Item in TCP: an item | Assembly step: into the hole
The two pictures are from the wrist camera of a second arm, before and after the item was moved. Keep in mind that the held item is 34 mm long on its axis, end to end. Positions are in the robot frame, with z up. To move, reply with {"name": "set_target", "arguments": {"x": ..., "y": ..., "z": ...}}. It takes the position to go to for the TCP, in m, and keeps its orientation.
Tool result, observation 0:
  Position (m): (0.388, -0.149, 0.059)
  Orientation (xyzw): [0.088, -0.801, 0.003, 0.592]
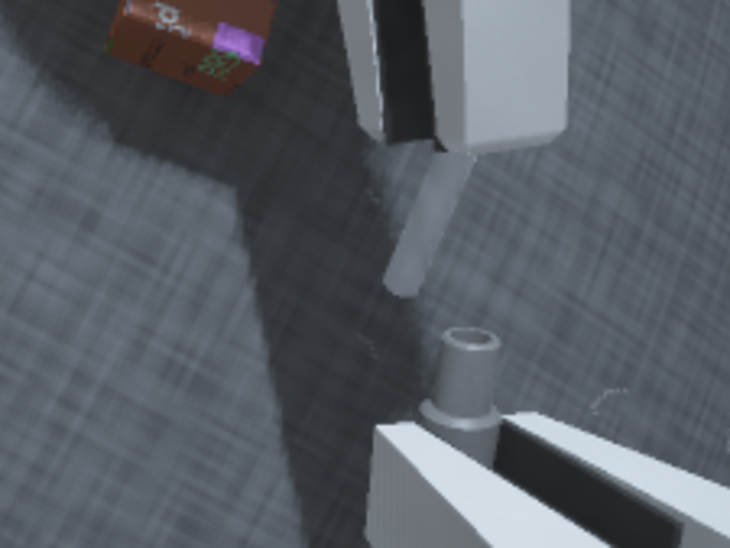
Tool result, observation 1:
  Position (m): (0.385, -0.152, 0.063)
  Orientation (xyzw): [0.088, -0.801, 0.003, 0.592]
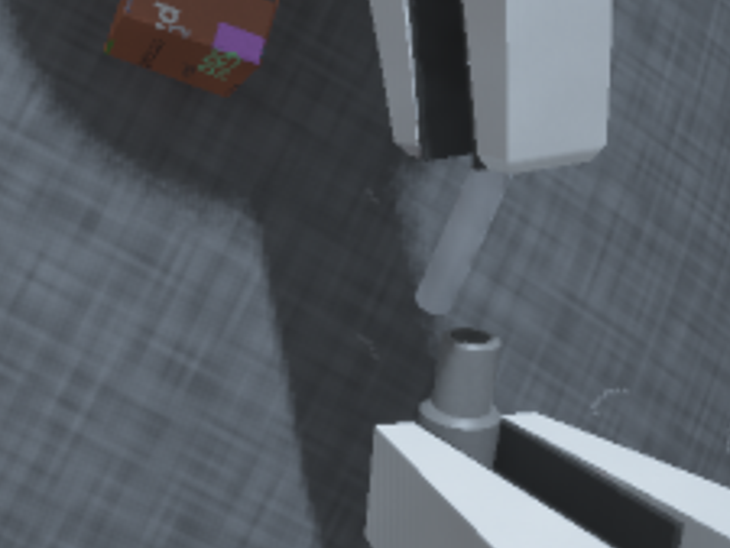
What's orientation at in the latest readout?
[0.088, -0.801, 0.003, 0.592]

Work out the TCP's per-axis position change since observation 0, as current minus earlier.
(-0.003, -0.003, 0.004)

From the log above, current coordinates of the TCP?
(0.385, -0.152, 0.063)
